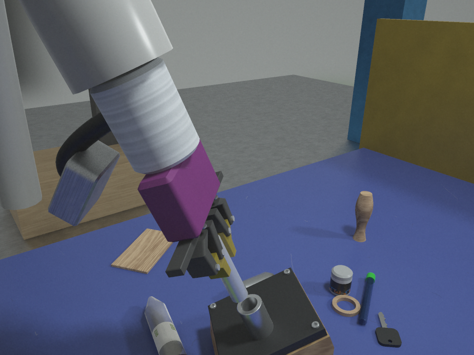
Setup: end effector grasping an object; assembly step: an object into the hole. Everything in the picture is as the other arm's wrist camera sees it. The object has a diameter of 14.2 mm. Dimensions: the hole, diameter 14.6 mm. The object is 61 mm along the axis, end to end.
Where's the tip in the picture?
[240, 296]
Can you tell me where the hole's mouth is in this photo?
[249, 304]
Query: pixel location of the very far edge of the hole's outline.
[246, 298]
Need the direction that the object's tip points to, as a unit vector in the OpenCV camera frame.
[0.36, 0.82, 0.45]
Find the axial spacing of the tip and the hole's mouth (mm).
9.6
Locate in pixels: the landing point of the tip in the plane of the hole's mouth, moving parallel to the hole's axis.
[244, 304]
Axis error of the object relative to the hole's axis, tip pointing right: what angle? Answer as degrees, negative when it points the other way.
0
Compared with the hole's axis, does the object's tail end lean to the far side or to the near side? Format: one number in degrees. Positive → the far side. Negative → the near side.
0
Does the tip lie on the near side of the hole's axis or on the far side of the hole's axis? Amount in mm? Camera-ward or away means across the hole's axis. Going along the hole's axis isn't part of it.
2.0 mm to the far side
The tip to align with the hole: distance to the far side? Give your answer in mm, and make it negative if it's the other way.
-2.0
